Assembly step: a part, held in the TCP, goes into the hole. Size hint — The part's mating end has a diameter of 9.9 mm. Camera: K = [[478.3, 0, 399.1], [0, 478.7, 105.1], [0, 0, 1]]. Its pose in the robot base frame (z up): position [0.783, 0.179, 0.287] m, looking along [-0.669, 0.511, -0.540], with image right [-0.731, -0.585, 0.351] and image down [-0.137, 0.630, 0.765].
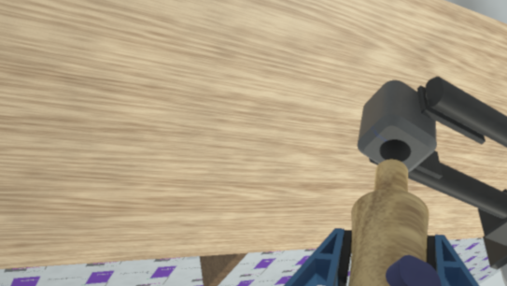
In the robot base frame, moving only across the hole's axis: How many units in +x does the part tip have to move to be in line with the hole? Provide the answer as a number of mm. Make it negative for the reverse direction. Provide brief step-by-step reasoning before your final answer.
Move right ≈ 0.7 mm, along [-0.74, -0.54, 0.40]
Move away from the camera ≈ 1.3 mm, along [-0.48, 0.84, 0.26]
x: 0.7 × -0.74 + 1.3 × -0.48 = -1.1 mm
Final answer: -1.1
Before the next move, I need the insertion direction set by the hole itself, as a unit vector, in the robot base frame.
[-0.47, 0.00, -0.88]
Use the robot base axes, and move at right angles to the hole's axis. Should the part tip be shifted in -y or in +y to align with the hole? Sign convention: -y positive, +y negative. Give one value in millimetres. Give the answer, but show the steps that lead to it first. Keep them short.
Move right ≈ 0.7 mm, along [-0.74, -0.54, 0.40]
Move away from the camera ≈ 1.3 mm, along [-0.48, 0.84, 0.26]
y: 0.7 × -0.54 + 1.3 × 0.84 = 0.7 mm
Final answer: -0.7
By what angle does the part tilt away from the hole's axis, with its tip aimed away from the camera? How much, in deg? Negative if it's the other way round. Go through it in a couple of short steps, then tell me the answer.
If it were straight, the part would be seen about 45° from end-on
It's seen about 45° from end-on
Its rear end leans 45 - 45 = 0°
Final answer: 0
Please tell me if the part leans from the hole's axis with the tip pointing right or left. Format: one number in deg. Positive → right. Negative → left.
-1
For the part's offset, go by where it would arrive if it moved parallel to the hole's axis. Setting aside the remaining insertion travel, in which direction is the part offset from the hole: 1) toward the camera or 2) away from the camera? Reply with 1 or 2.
1
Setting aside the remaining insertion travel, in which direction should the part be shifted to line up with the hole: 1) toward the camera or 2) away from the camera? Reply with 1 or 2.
2
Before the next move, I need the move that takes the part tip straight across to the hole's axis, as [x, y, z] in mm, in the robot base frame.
[-1.1, 0.7, 0.6]
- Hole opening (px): (395, 151)
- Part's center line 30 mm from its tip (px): (388, 255)
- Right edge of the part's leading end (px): (407, 171)
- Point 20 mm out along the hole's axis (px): (392, 198)
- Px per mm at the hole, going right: 3.1
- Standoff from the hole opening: 10.1 mm
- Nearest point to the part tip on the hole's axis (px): (393, 173)
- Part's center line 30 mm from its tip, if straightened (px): (385, 255)
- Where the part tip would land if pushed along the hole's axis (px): (393, 148)
